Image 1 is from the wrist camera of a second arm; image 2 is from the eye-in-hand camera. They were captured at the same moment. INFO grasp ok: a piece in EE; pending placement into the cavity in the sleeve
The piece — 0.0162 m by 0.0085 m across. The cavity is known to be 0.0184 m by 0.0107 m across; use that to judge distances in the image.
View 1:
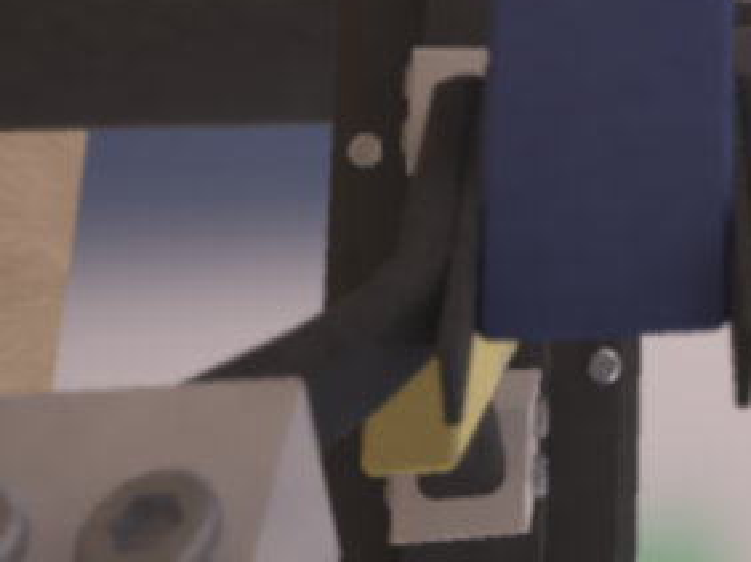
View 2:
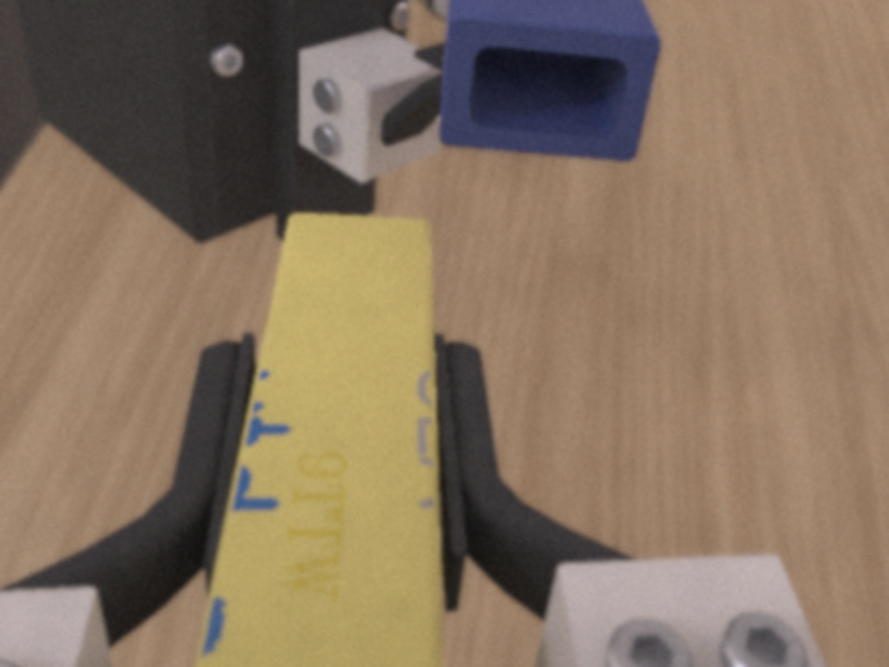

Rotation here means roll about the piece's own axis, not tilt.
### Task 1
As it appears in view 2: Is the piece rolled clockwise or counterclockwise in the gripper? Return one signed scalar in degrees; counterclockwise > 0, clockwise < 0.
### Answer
0.0
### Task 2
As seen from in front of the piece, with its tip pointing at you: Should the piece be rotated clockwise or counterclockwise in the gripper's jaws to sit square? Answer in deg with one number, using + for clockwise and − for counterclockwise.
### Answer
0.0
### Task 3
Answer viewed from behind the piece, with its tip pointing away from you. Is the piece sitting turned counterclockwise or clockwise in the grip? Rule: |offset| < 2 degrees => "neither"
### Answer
neither
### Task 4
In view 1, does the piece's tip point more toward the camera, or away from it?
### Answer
Toward
